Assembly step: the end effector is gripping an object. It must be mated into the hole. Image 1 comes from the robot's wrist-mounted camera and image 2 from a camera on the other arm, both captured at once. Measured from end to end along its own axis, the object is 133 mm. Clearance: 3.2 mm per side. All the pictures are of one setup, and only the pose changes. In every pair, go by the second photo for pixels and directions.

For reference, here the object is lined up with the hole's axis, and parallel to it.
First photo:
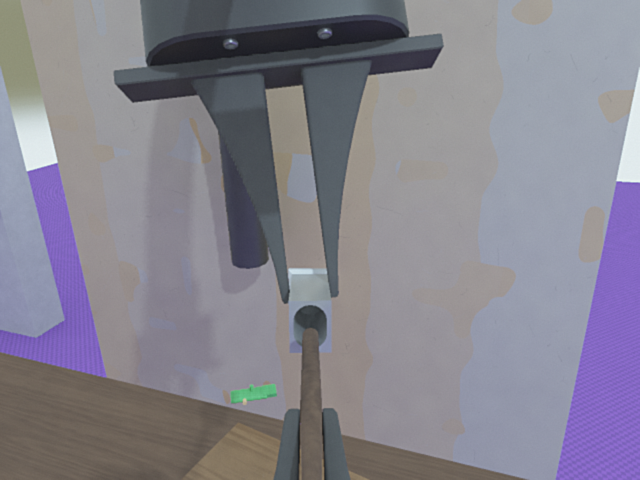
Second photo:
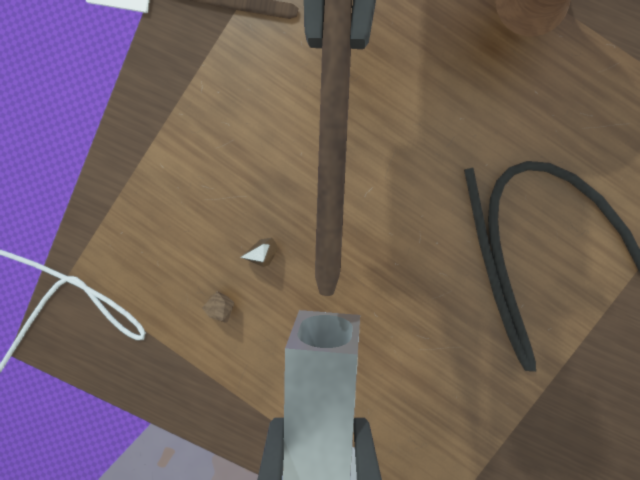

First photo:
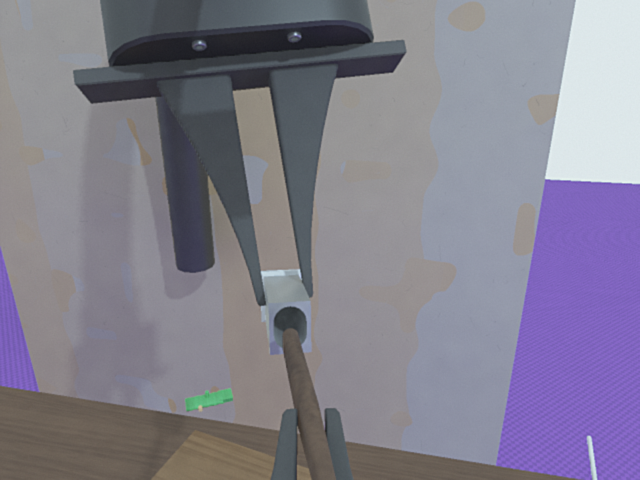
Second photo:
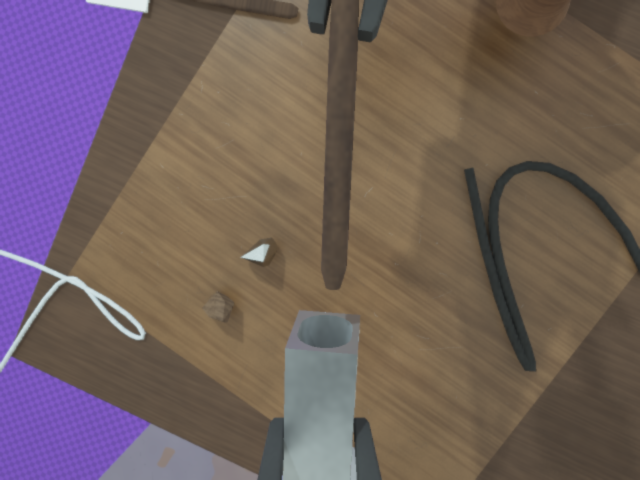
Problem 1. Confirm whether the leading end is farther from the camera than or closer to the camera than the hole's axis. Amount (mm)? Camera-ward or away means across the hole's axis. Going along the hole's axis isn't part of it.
Closer, 1.0 mm
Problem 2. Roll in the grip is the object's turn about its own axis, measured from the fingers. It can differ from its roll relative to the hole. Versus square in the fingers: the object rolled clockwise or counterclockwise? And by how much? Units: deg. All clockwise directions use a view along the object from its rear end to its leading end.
Counterclockwise, 0.2°
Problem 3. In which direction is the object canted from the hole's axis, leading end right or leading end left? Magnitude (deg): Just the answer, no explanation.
0.0°
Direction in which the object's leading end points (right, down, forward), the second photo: [-0.03, 0.96, 0.27]

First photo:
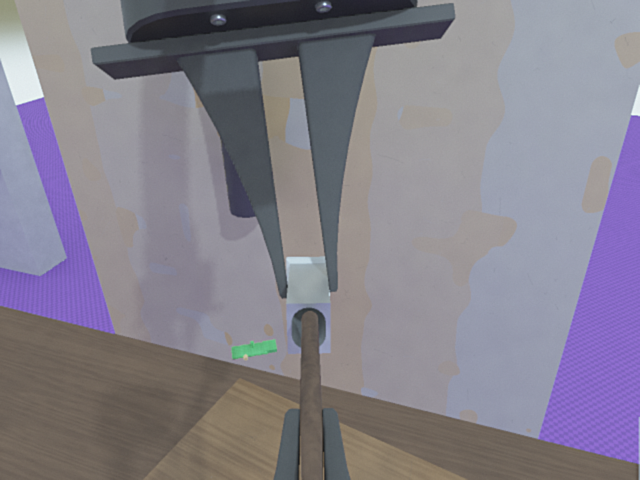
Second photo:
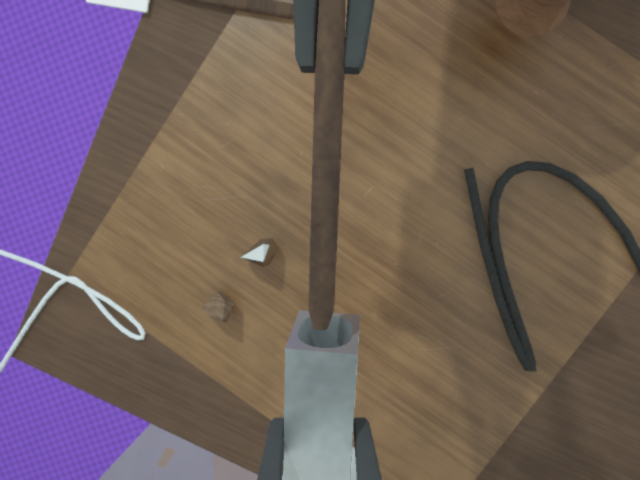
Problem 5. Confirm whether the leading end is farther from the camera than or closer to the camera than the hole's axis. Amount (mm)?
Closer, 5.8 mm
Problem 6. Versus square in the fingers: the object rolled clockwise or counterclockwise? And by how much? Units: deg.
Counterclockwise, 3.3°
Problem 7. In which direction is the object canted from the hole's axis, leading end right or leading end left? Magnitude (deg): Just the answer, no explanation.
0.0°
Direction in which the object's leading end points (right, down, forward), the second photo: [-0.03, 0.96, 0.28]

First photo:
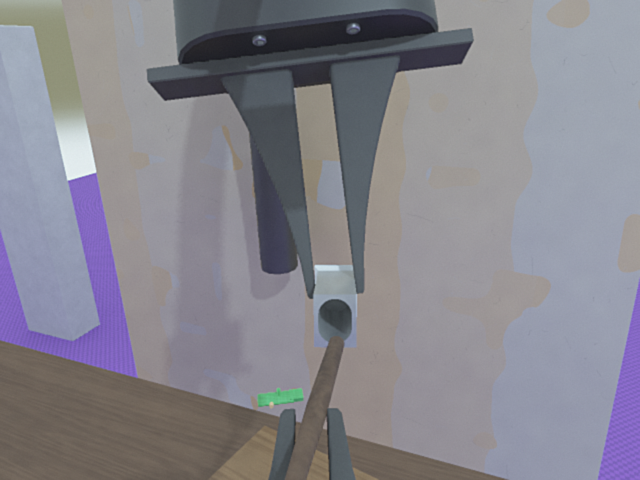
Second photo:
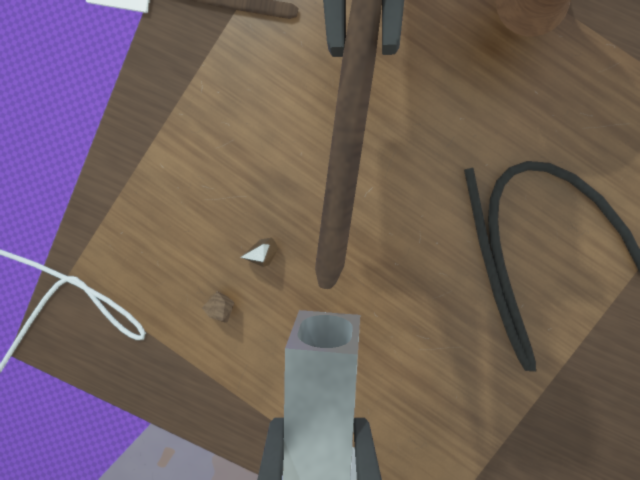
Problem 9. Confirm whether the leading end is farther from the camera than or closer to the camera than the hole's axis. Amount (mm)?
Farther, 5.2 mm
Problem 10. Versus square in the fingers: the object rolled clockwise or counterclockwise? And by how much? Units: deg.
Clockwise, 15.4°
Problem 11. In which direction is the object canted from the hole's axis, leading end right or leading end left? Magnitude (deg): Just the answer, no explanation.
Left, 5.3°
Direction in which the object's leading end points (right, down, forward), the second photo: [-0.12, 0.94, 0.31]
